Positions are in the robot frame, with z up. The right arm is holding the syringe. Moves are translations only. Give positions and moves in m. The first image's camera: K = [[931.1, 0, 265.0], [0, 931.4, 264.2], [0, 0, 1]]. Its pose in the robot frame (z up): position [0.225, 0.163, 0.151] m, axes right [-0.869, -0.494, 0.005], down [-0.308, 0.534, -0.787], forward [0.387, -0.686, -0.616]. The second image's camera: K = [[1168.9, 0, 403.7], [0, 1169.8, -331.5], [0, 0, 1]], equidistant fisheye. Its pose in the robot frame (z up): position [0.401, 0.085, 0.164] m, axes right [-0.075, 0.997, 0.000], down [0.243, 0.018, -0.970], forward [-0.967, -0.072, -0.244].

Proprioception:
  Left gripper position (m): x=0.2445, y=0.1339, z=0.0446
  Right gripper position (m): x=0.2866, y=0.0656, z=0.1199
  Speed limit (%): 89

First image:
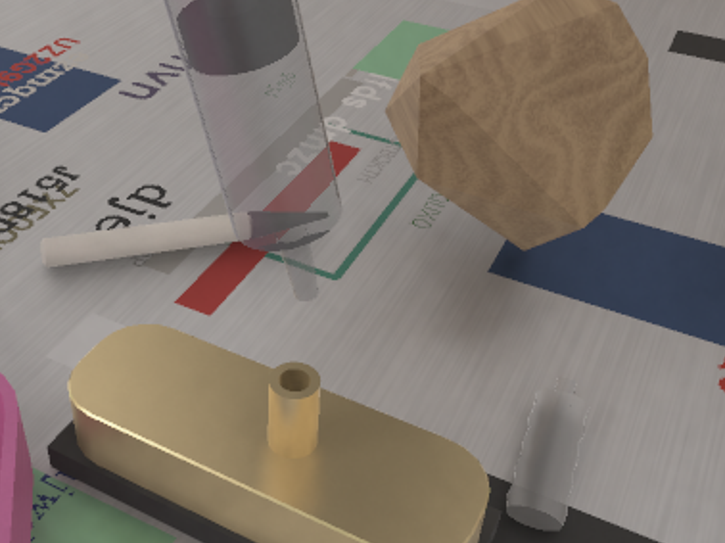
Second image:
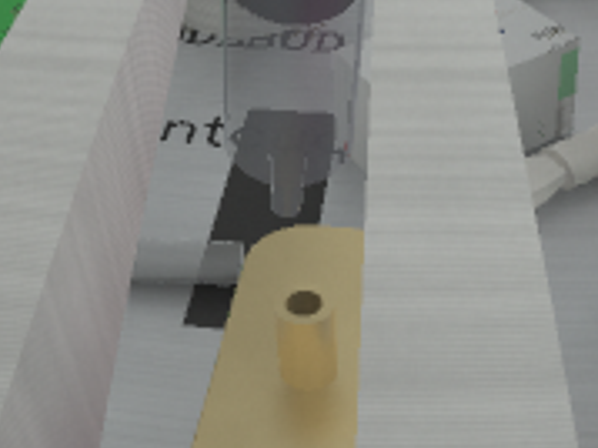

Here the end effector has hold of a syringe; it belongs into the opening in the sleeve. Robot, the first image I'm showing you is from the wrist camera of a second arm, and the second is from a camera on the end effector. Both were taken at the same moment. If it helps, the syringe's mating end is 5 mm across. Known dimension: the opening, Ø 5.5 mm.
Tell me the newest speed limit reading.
89%

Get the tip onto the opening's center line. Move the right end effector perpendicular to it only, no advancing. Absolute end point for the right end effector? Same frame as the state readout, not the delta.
x=0.2874, y=0.0673, z=0.1199
